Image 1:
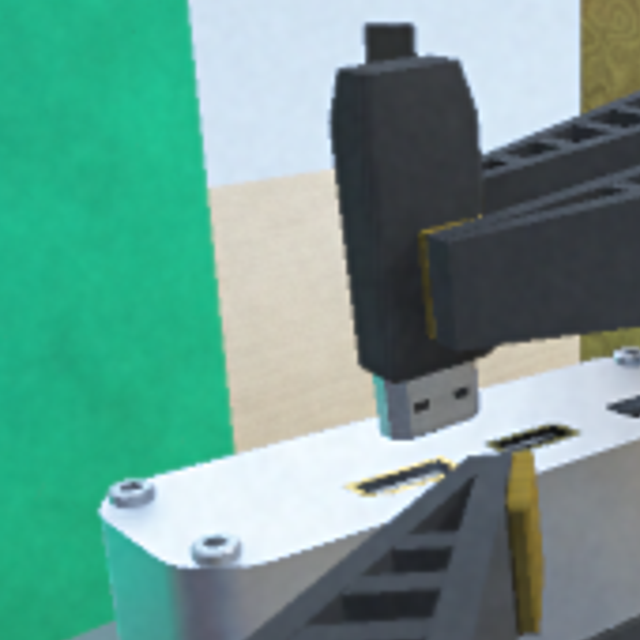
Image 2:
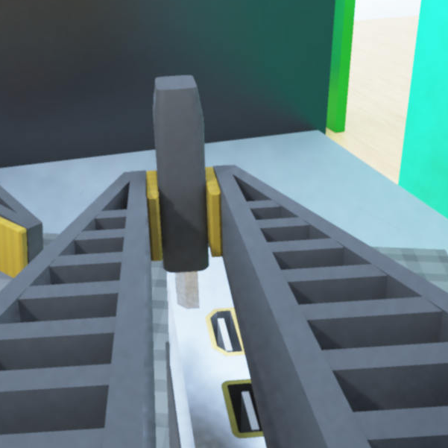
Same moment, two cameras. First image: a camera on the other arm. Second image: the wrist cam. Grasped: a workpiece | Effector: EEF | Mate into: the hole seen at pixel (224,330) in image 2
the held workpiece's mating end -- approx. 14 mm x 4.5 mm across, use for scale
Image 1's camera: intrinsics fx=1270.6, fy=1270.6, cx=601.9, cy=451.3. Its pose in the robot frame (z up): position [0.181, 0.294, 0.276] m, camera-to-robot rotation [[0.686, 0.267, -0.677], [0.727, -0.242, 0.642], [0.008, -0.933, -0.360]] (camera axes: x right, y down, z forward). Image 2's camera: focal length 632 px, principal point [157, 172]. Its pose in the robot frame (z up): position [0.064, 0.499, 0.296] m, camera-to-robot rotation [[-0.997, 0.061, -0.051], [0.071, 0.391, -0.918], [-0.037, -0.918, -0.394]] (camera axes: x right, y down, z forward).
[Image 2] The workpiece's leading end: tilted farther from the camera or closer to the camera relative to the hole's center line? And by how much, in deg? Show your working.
If it were straight, the workpiece would be seen about 56° from end-on
It's seen about 60° from end-on
Its tail end leans 60 - 56 = 4° farther from the camera, so its leading end points closer to the camera
Answer: 4° closer
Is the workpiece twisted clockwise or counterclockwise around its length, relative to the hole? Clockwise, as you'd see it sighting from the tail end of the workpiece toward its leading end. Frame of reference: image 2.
clockwise
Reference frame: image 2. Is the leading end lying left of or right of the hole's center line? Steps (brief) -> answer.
Leading end at [186, 292], hole at [224, 330]
Gap along the axis ≈ 10.2 mm
Pushed straight in, it lands at [187, 331]
Its miss has a component of 37.4 px left
Scale that way ≈ 4.55 px/mm
Offset = 37.4 / 4.55 = 8.2 mm
Answer: left
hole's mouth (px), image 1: [407, 477]
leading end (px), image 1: [435, 424]
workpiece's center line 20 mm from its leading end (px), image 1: [420, 277]
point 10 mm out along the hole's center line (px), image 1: [403, 409]
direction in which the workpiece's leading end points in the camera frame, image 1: [0.04, 0.91, 0.42]
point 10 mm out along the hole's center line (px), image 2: [225, 292]
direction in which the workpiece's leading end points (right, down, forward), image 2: [0.06, 0.95, 0.32]
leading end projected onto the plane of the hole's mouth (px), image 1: [438, 496]
